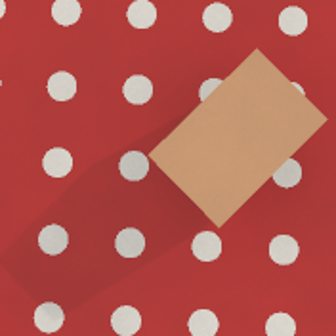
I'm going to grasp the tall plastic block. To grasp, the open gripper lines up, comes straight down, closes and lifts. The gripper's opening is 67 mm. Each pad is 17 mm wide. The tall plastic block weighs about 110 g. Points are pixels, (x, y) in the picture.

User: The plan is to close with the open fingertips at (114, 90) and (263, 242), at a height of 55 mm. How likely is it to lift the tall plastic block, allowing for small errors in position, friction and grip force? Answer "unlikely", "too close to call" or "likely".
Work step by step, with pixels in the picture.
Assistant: Way in: clear.
The fingers overlap it by 41 mm from their tips.
Width at the pads: 29 mm
Once gripped, the pads press on it head-on.
Weight: about 110 g
Center of mass: (238, 141), 18 mm horizontally from the middle of where it's gripped
The pads can hold that.
Answer: likely
